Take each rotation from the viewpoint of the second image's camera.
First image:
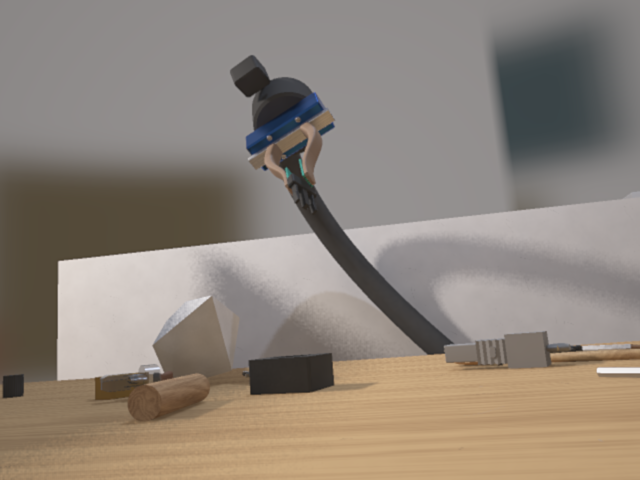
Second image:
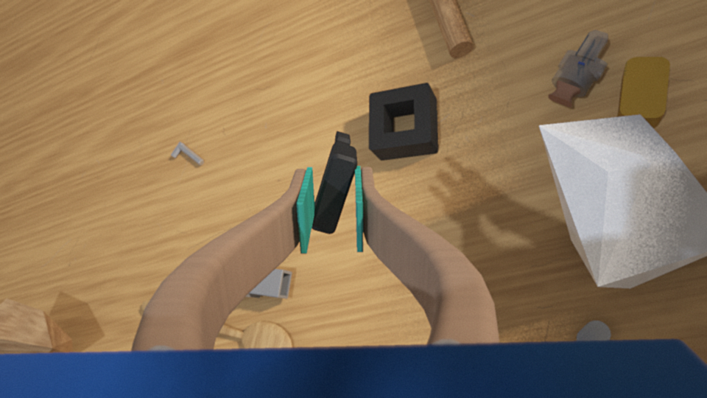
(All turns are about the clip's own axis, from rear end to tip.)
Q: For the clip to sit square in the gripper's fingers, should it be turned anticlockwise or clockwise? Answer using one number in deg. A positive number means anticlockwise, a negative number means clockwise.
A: +19

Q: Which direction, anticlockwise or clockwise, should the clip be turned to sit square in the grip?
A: Anticlockwise
